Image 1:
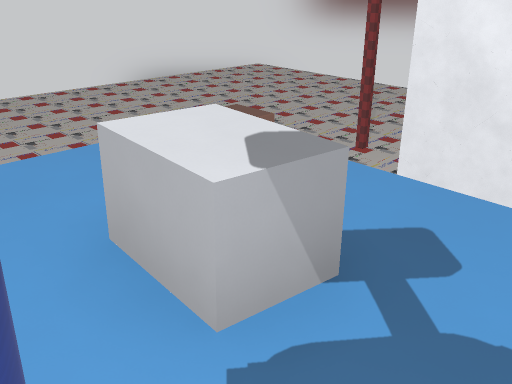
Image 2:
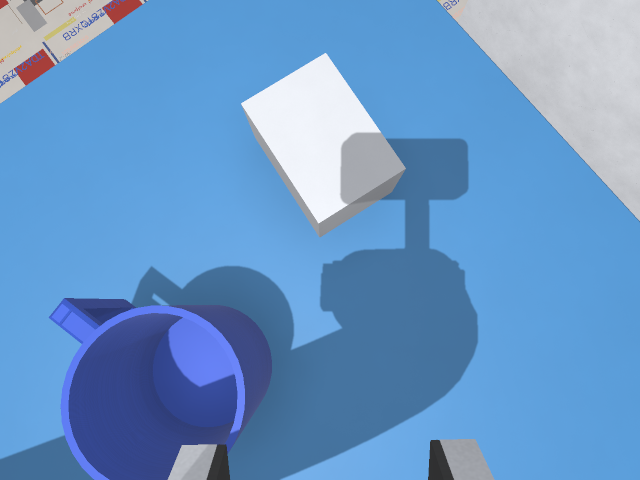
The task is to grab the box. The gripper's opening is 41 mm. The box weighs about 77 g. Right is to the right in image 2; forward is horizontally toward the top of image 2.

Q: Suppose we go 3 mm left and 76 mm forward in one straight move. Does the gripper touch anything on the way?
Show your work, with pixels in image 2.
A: Path of the gripper's tip: [329, 477] to [314, 130]
Height above the table: 210 mm to 210 mm
Nothing is in the way.
Answer: No.
